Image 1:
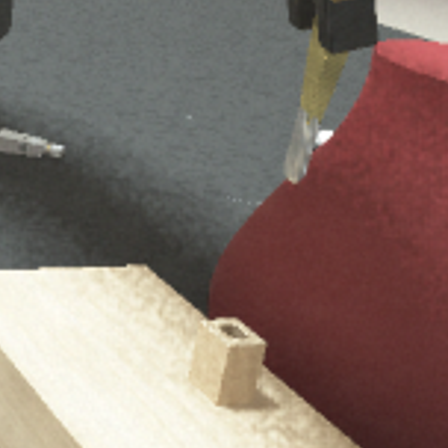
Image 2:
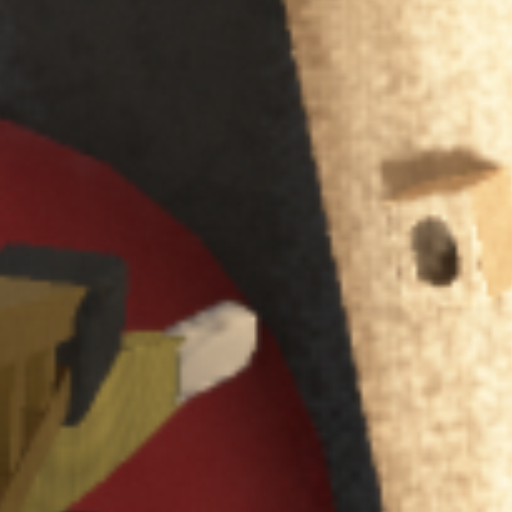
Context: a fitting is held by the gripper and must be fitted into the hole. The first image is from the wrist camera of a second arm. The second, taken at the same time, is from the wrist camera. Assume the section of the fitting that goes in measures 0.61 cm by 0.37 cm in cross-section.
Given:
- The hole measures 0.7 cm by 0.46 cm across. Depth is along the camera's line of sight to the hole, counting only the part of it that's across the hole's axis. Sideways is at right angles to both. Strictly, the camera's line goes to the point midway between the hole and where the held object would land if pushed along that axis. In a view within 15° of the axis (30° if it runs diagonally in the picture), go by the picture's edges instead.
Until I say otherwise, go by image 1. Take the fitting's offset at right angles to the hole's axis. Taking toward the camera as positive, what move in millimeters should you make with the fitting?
3 mm
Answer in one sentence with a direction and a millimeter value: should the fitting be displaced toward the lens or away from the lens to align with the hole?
It should be displaced 3 mm toward the lens.
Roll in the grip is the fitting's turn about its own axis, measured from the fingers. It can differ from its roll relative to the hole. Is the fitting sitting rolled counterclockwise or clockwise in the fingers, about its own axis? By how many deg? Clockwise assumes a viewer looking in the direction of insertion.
0.1° clockwise
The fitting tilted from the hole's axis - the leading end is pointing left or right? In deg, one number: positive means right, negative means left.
-2.5
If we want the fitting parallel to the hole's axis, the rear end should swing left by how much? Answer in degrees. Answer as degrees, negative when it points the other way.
2.5
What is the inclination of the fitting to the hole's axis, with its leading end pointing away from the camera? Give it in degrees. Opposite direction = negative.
-1.8
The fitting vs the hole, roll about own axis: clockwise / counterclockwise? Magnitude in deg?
18.4° clockwise
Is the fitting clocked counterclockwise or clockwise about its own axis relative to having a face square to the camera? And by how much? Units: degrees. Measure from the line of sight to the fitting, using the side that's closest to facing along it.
Hard to tell from this view: somewhere between 8.0° clockwise and 35.0° counterclockwise. A closer look or another angle would help.
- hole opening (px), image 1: [233, 330]
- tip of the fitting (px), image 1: [292, 179]
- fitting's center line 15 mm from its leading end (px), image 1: [312, 105]
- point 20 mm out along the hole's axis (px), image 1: [253, 239]
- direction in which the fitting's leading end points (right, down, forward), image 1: [-0.20, 0.92, 0.34]
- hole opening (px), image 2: [434, 253]
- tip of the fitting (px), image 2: [243, 331]
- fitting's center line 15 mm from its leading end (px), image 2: [152, 376]
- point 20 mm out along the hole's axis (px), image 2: [360, 296]
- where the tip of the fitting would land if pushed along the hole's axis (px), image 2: [380, 255]
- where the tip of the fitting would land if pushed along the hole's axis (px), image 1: [257, 330]
